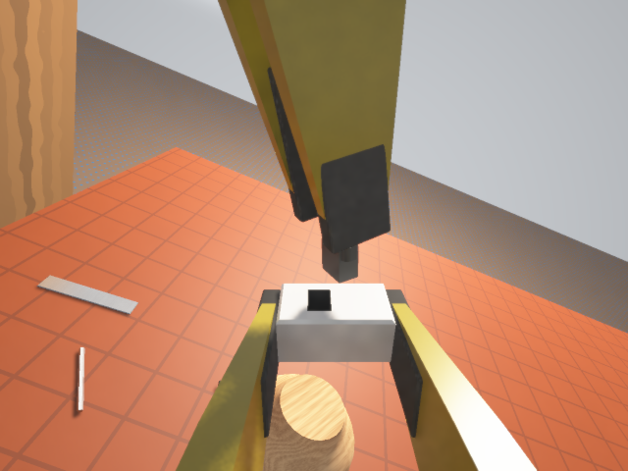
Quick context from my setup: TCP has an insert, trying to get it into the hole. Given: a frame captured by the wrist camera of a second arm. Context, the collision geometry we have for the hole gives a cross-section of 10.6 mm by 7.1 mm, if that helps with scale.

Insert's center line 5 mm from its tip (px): [339, 259]
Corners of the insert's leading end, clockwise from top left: [323, 269], [340, 263], [357, 277], [339, 283]
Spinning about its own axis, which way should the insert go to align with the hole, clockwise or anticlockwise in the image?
It should go clockwise.
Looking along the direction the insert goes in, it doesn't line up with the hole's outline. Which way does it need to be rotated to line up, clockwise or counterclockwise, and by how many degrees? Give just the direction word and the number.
clockwise 28.4
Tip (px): [339, 273]
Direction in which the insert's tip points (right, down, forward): [0.04, 0.90, 0.44]
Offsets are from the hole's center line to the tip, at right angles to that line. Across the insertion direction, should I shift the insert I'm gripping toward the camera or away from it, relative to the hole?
I should shift it toward the camera.
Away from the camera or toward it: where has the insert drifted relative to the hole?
Away from it
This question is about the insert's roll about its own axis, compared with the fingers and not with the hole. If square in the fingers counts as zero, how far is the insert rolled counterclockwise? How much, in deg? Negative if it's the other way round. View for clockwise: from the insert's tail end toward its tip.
4.4
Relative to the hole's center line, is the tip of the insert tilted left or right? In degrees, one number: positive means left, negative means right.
-2.3
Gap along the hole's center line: 0.73 cm
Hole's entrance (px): [319, 299]
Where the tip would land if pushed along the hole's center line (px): [338, 292]
